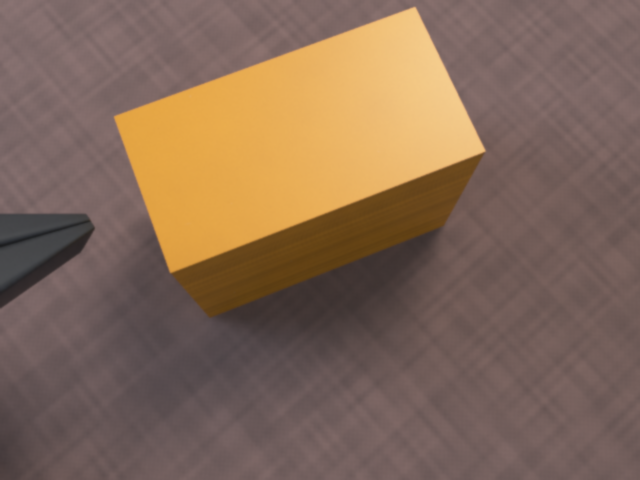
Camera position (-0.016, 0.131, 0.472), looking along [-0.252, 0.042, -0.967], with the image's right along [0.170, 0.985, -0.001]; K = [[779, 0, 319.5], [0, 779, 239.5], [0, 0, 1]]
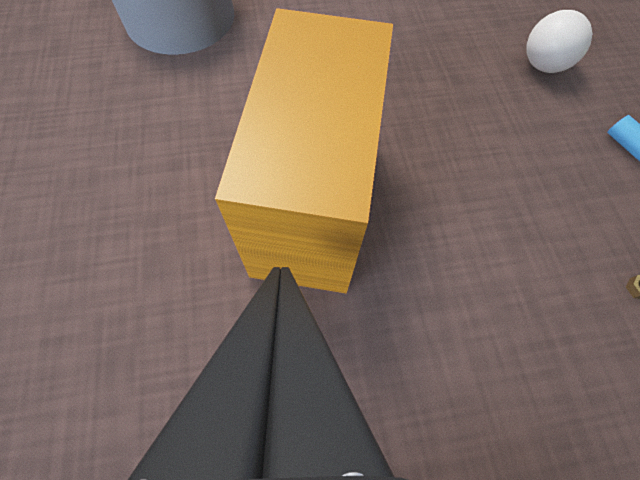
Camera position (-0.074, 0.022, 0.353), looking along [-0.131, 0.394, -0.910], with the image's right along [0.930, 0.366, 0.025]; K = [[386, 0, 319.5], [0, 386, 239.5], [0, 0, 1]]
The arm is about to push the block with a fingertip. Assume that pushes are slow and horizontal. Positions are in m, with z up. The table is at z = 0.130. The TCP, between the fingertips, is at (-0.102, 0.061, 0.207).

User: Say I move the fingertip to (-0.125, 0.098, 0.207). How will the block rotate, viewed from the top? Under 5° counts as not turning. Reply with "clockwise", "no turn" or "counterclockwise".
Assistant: clockwise

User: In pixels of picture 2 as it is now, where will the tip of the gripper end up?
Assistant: (267, 190)

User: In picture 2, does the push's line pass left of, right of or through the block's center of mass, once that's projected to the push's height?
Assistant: Left of it

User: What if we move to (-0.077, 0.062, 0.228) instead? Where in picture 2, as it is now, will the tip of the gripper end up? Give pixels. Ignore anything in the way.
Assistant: (346, 289)

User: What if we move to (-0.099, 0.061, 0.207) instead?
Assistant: (286, 285)

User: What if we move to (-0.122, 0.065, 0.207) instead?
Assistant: (239, 257)

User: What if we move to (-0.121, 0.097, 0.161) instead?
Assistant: (281, 240)

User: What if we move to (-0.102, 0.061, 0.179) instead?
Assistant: (285, 303)

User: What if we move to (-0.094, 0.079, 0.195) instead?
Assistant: (316, 262)

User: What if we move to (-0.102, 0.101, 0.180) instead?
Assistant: (317, 231)
